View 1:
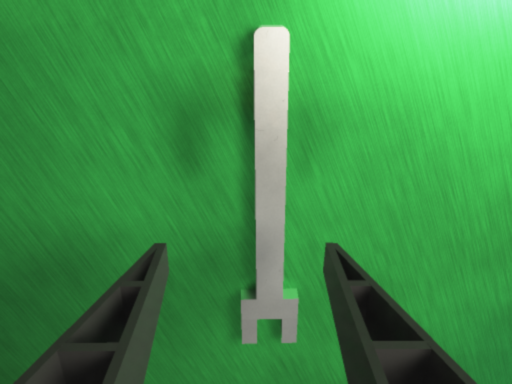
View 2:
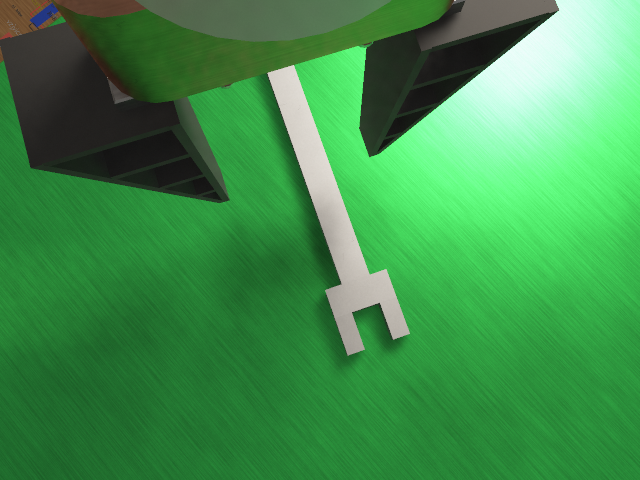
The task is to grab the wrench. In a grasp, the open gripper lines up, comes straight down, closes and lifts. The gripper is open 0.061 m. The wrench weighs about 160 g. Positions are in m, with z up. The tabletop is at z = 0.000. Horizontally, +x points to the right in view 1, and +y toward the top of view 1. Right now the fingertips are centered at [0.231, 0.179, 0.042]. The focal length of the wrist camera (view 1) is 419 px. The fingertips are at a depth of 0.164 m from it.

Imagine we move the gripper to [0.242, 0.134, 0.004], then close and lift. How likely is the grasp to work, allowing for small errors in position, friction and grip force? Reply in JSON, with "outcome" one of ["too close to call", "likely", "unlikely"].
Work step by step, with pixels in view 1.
Open fingertips: [209, 285] and [327, 284]
Their height above the table: 0.004 m
Way in: clear.
The fingers overlap it by 0.004 m from their tips.
Width at the pads: 0.029 m
Once gripped, the pads press on it head-on.
Weight: about 160 g
Center of mass: [269, 224], 0.039 m horizontally from the middle of where it's gripped
The pads can hold that.
Answer: {"outcome": "likely"}

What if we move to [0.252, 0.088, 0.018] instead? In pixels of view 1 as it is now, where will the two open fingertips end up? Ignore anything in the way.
[230, 370] and [343, 369]
